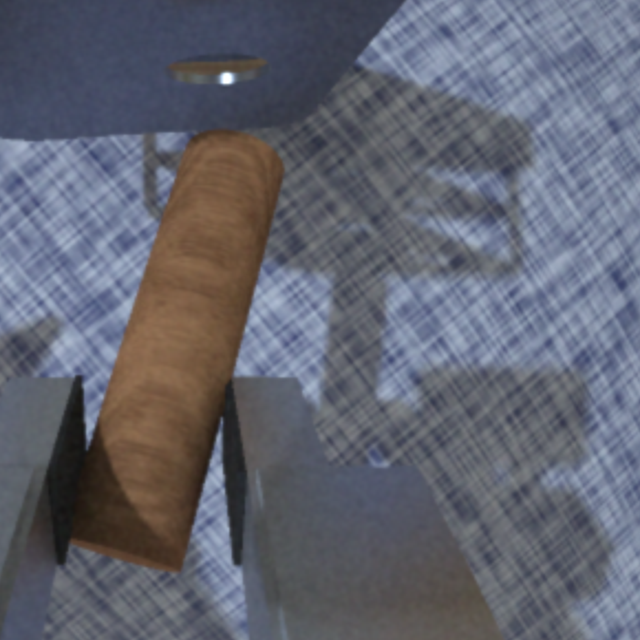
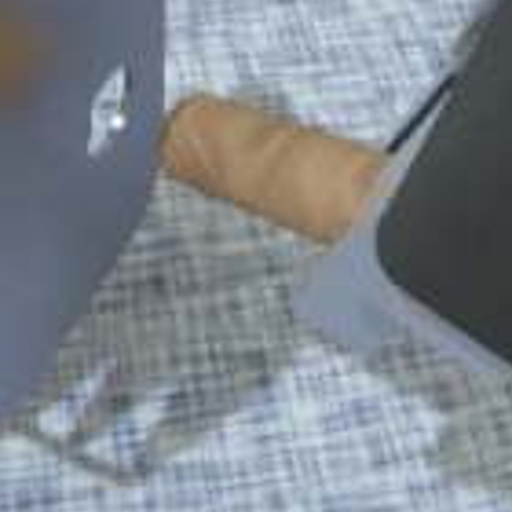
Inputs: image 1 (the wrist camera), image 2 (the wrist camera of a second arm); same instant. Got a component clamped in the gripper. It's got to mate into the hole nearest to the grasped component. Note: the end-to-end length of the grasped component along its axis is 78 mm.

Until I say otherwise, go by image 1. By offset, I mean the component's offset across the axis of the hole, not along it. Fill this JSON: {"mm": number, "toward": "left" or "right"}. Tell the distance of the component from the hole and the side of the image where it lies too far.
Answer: {"mm": 2.2, "toward": "right"}
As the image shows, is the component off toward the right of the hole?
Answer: Yes
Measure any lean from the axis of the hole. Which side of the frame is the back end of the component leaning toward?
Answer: Left
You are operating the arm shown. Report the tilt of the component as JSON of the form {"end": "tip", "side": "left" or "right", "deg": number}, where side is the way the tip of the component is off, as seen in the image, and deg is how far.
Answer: {"end": "tip", "side": "right", "deg": 15}
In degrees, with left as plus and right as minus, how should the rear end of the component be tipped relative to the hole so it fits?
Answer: -15°
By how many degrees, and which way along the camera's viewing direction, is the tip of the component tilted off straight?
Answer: 28° away from the camera
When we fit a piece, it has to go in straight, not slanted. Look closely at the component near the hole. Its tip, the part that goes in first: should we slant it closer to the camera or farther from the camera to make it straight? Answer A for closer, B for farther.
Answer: A
